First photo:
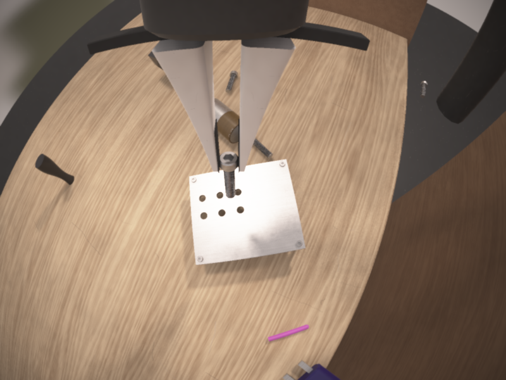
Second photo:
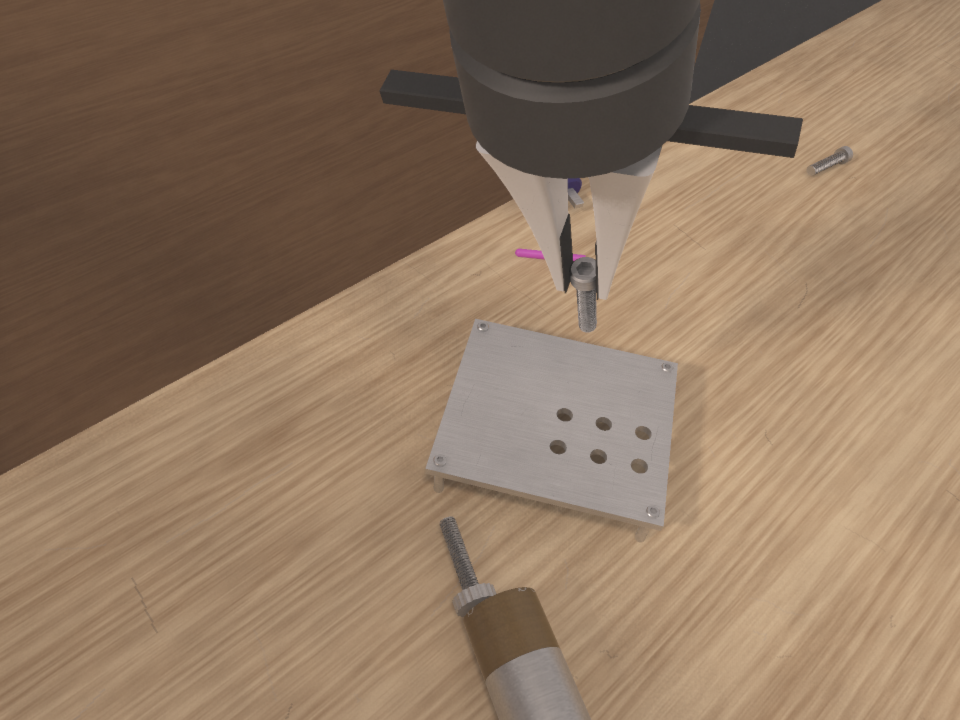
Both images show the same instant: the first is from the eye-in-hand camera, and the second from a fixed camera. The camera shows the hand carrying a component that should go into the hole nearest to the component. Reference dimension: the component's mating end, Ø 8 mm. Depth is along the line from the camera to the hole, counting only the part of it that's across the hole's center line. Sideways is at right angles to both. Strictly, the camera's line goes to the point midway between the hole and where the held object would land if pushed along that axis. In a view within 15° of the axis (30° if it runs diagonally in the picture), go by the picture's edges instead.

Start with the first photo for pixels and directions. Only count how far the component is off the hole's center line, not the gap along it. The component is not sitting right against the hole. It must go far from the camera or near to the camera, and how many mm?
Far from the camera, by 4.4 mm.

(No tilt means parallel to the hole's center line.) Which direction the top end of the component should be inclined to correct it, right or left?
It should be inclined to the left.

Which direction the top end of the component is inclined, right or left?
It is inclined to the right.

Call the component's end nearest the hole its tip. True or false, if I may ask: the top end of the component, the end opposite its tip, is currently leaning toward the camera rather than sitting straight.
False

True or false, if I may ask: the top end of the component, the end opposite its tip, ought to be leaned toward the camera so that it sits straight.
True
